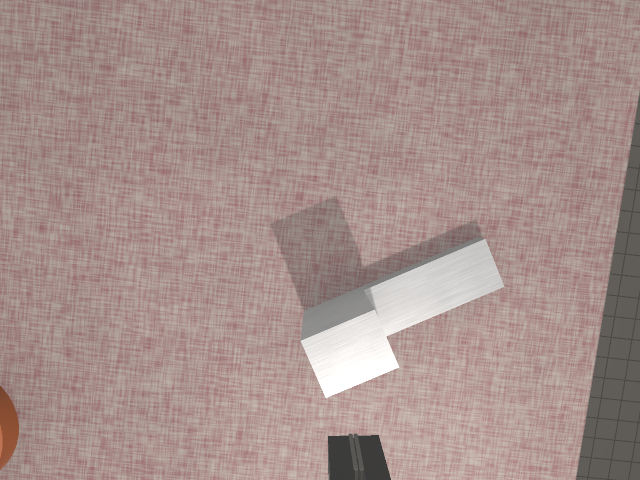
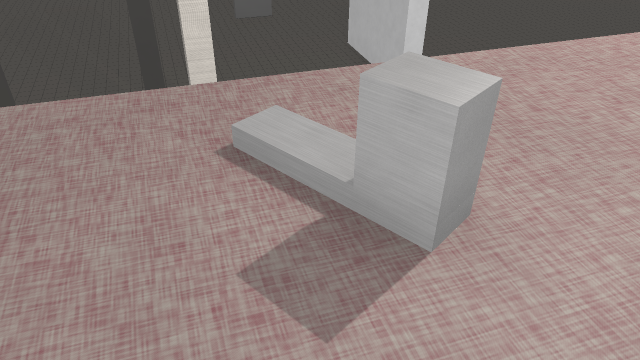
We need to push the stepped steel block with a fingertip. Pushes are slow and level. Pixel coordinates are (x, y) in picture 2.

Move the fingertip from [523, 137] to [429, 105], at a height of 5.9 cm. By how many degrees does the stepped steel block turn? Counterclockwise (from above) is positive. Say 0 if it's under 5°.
0
